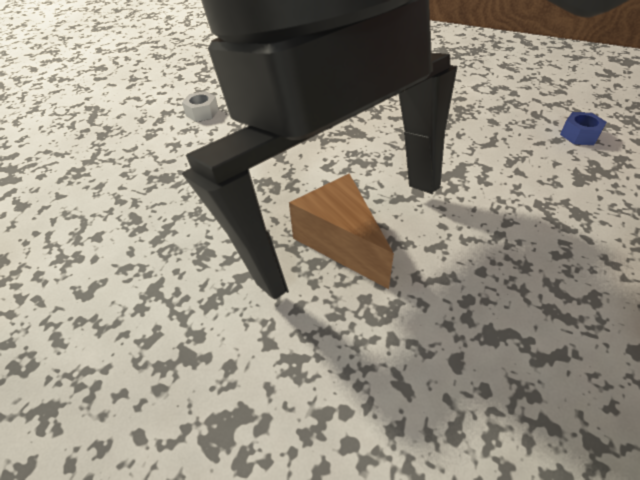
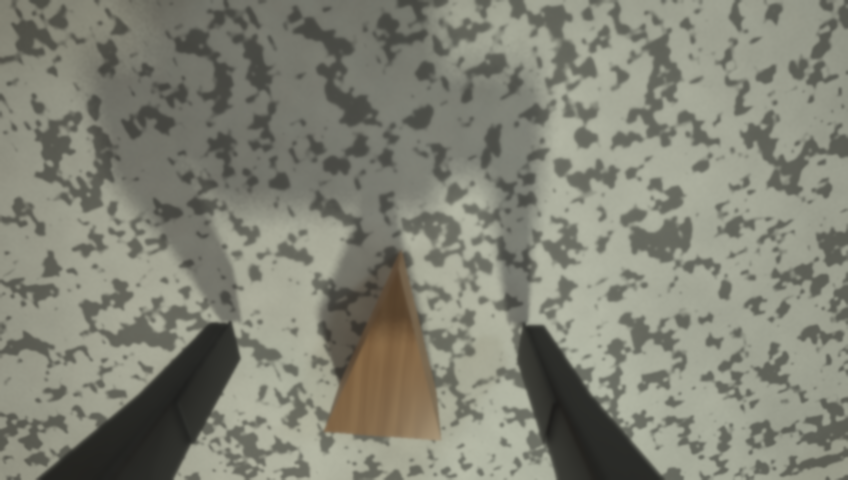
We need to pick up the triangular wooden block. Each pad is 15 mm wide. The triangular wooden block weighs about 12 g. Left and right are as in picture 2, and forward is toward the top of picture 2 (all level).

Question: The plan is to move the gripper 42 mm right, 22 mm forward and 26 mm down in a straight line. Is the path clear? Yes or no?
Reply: No
